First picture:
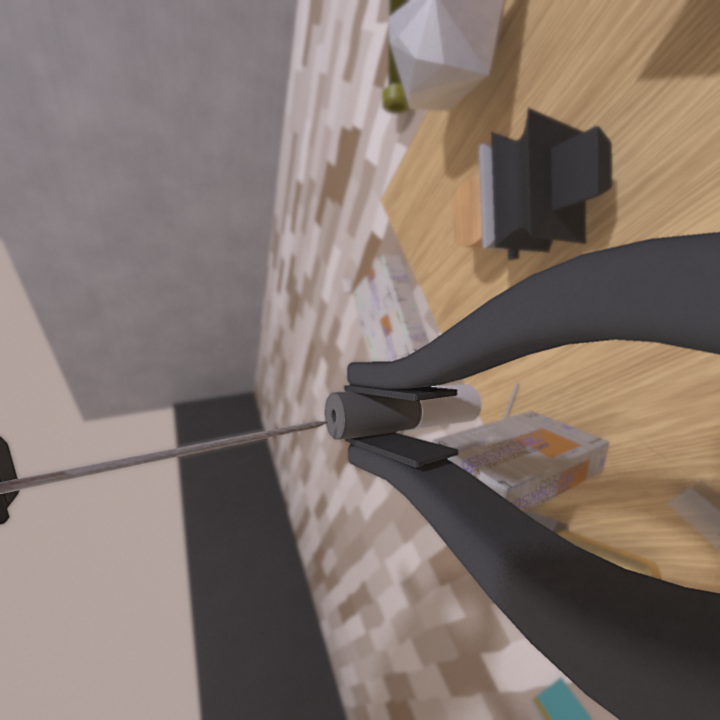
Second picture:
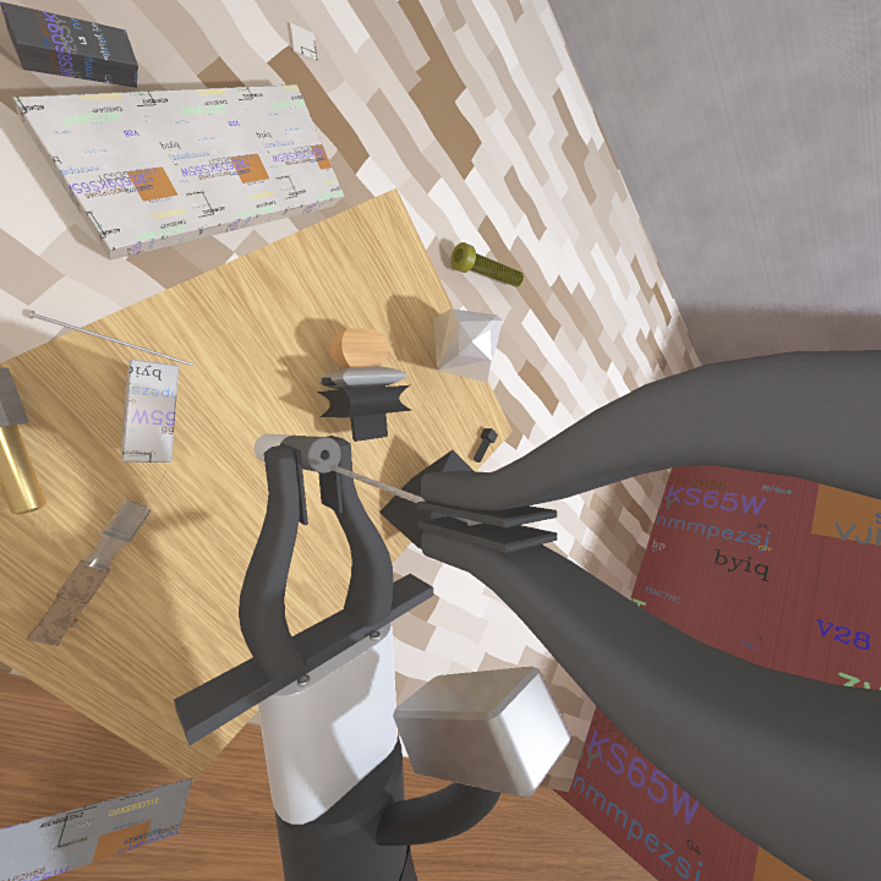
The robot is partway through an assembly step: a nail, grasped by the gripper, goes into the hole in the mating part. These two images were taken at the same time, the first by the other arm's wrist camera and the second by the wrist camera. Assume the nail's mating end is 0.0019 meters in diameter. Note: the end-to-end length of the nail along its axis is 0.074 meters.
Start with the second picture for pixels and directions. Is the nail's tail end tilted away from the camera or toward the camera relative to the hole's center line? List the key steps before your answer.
If it were straight, the nail would be seen about 30° from end-on
It's seen about 28° from end-on
Its tail end leans 30 - 28 = 2° toward the camera, so its tip points away from the camera
So: Toward
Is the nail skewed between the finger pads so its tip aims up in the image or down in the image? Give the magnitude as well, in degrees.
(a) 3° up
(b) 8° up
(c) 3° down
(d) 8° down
b
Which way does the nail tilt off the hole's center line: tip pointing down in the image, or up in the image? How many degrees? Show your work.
Tip at (329, 466)
50 mm back along its center line: (412, 497)
If it were straight, that would be at (420, 480)
The difference has a component of 18.1 px down in the image
At about 3.67 px/mm, that's 18.1 / 3.67 = 4.9 mm
Its tail end leans asin(4.9 / 50) = 6° that way, so its tip points up in the image
So: Up, 6°
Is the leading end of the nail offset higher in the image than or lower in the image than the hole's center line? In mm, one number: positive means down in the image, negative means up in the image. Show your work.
Tip at (329, 466), hole at (325, 455)
Gap along the axis ≈ 3.2 mm
Pushed straight in, it lands at (325, 465)
Its miss has a component of 10.3 px down in the image
Scale that way ≈ 2.71 px/mm
Offset = 10.3 / 2.71 = 3.8 mm
So: 3.8
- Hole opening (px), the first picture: (332, 415)
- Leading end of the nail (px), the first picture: (327, 422)
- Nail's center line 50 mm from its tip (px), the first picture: (84, 471)
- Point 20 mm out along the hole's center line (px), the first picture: (260, 423)
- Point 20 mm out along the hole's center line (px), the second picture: (355, 458)
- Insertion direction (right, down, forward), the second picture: [-0.70, -0.02, 0.71]
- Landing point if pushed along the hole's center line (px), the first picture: (338, 420)
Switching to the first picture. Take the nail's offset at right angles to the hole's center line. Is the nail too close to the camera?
Yes.
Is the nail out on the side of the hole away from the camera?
No
